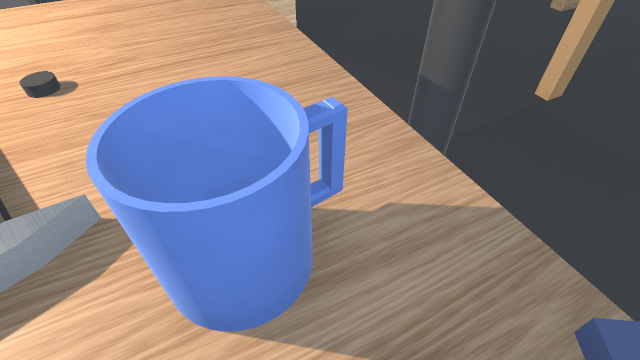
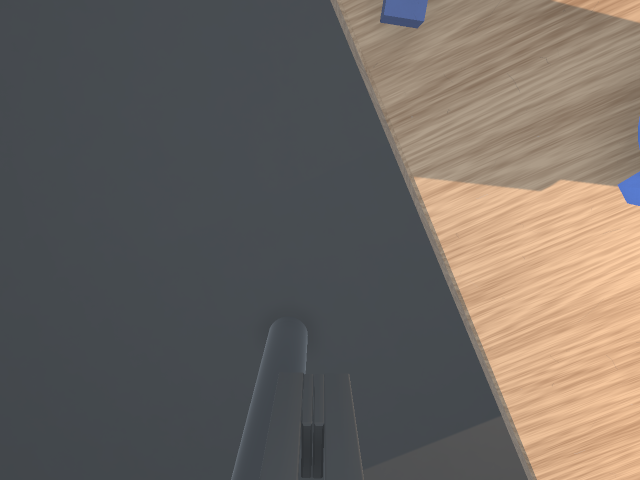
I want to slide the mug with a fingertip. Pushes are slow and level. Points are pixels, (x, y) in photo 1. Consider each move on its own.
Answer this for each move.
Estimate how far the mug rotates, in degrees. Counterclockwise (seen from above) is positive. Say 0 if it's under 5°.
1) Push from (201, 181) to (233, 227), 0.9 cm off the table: 0
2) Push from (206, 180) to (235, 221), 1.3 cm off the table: 0
